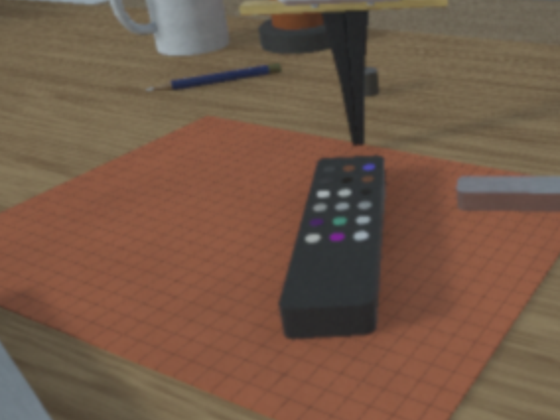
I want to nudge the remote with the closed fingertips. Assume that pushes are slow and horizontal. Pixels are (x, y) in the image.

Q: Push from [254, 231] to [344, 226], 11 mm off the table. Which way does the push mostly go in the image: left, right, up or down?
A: right

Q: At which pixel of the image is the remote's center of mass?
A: [342, 231]

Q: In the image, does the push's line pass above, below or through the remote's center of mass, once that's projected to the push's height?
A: Through it

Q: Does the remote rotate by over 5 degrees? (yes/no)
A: no
